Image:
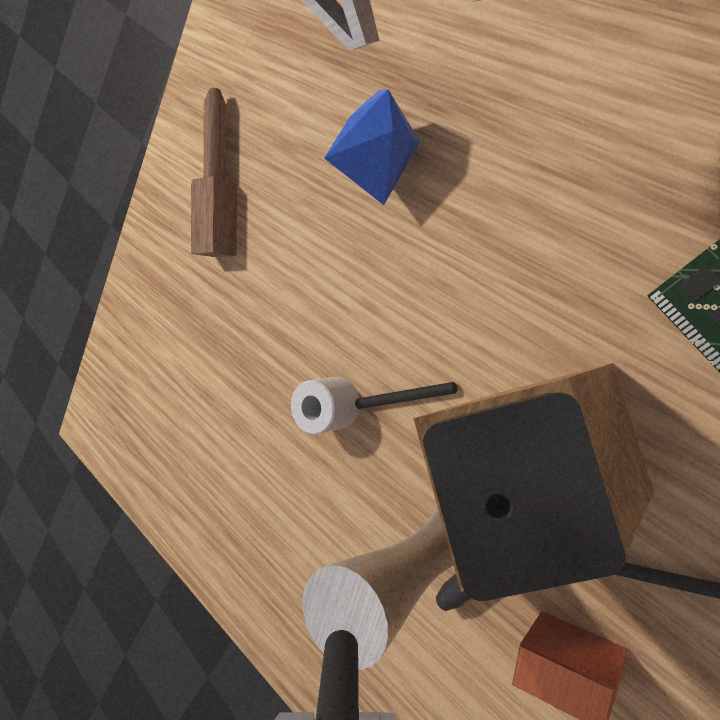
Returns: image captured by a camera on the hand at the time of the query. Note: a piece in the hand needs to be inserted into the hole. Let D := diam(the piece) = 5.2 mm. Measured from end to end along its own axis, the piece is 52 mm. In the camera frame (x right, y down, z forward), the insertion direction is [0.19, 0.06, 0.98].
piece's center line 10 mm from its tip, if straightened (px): (325, 676)
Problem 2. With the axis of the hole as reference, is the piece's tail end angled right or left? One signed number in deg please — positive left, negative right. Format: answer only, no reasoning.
-11
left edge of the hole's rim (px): (487, 506)
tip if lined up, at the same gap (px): (518, 579)
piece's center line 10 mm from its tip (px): (339, 676)
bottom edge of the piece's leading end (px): (341, 658)
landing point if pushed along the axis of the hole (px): (389, 550)
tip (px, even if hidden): (341, 645)
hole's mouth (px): (498, 507)
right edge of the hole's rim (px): (510, 507)
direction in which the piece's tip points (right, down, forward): [0.00, 0.07, 1.00]
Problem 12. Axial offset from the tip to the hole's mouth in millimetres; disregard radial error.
Unclear when looking along the axis: roughly 42 to 58 mm. A look from the side would help.
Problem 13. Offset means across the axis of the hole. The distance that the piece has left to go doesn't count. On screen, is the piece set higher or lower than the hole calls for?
lower
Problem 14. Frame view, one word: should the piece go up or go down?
up
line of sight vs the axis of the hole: 11 degrees
